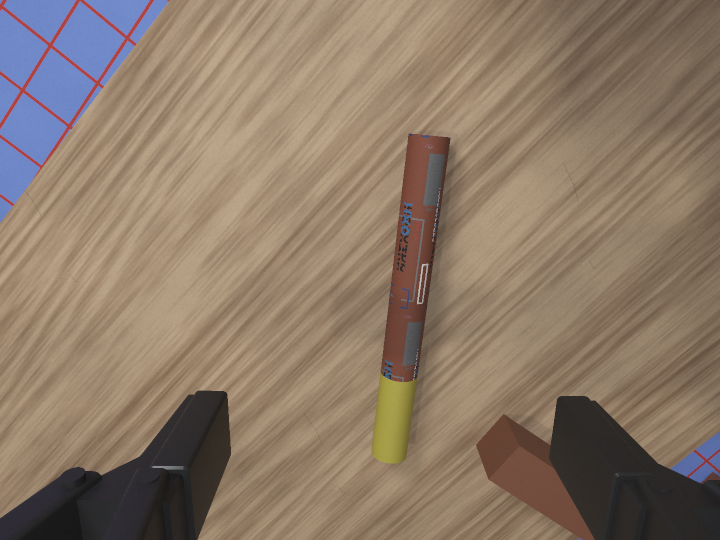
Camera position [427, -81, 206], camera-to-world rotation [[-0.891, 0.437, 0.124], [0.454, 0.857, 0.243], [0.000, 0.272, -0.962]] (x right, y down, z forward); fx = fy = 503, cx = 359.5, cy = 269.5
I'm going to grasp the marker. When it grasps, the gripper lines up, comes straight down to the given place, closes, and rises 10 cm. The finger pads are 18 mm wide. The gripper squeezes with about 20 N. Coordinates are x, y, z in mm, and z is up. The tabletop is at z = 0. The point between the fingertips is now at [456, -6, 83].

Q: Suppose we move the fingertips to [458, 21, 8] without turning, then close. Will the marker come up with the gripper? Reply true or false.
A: true

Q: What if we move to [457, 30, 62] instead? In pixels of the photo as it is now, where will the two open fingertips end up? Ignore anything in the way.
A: [297, 474] and [564, 478]

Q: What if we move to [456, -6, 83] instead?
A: [227, 425] and [549, 429]

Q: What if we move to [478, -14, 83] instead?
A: [147, 432] and [468, 437]
